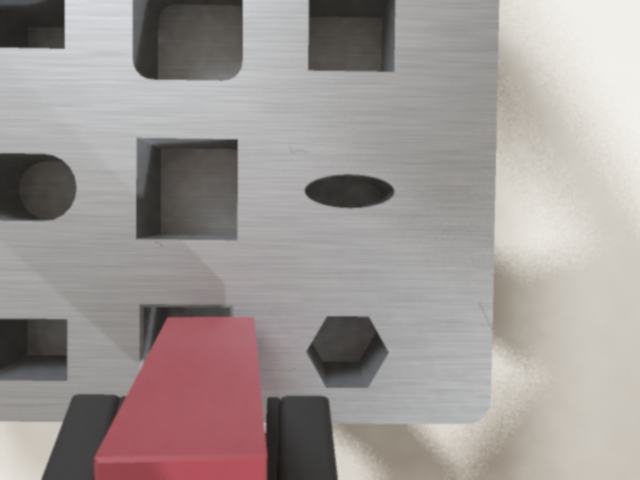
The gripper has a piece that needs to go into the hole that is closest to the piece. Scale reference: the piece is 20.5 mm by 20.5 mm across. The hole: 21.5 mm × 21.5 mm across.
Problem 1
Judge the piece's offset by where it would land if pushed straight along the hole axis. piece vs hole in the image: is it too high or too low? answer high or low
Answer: low
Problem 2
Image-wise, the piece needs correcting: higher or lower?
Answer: Higher
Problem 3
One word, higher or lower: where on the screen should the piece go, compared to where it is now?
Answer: higher
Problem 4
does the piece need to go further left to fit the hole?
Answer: yes
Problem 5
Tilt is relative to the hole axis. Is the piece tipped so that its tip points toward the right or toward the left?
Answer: Its tip points toward the left.
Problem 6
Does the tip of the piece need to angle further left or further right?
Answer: Further right
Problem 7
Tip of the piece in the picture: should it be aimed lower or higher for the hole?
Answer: lower
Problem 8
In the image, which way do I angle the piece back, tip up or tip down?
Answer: Tip down
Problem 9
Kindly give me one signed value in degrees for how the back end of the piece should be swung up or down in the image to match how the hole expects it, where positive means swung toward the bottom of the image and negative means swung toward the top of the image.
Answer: -2.4°
